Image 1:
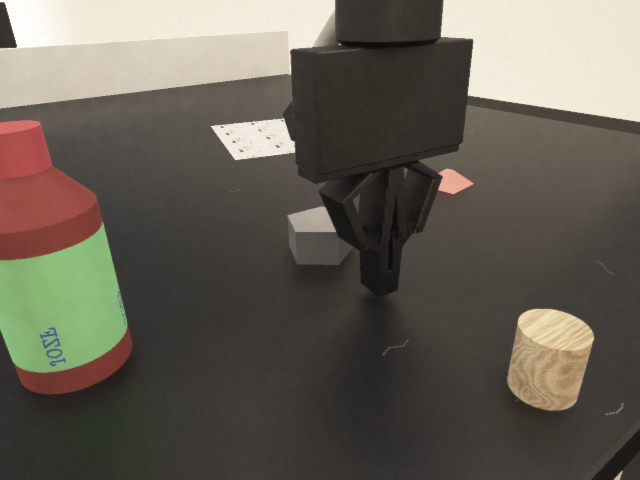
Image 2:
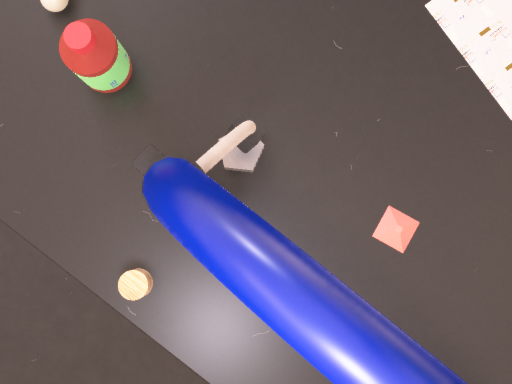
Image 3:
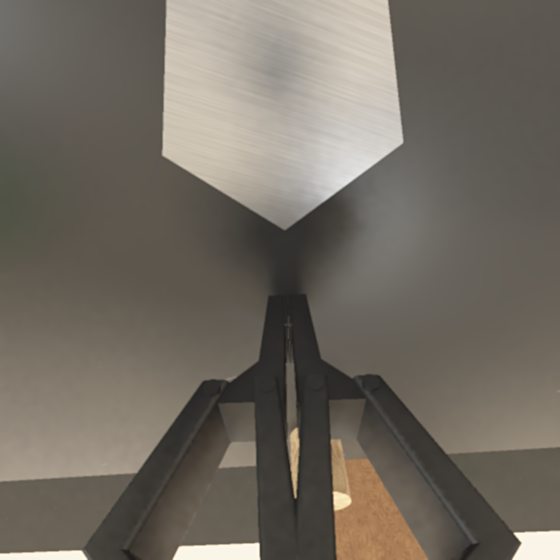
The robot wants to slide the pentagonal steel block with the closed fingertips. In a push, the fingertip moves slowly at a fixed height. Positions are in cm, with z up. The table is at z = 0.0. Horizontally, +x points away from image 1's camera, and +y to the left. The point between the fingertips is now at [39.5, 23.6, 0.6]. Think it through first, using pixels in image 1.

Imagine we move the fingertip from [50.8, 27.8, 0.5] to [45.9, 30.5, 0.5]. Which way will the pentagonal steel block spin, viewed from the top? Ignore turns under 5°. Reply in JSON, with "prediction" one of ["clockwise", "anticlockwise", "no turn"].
Center of mass: [319, 235]
Path: [318, 221] to [284, 247]
Looking along the push, its line passes 2.4 cm right of the center of mass.
Pushing on the right turns it counterclockwise.
Answer: {"prediction": "anticlockwise"}
